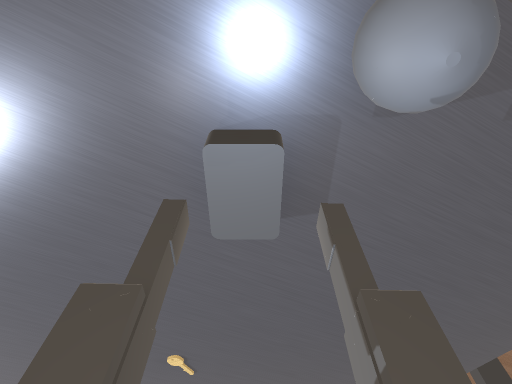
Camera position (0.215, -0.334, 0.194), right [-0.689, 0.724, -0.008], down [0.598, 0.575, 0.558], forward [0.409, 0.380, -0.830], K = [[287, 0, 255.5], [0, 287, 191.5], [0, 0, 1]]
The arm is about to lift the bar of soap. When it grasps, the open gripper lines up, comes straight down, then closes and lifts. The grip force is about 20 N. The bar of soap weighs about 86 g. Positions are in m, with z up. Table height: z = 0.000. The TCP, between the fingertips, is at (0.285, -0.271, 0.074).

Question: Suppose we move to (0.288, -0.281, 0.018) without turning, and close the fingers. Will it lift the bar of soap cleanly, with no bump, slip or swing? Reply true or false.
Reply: true

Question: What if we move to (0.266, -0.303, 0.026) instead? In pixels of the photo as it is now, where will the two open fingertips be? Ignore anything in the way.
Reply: (179, 115) and (294, 119)

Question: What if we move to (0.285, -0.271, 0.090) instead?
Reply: (181, 232) and (324, 236)

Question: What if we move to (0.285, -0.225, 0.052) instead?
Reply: (251, 229) and (357, 232)

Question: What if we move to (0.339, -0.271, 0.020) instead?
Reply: (160, 208) and (251, 211)
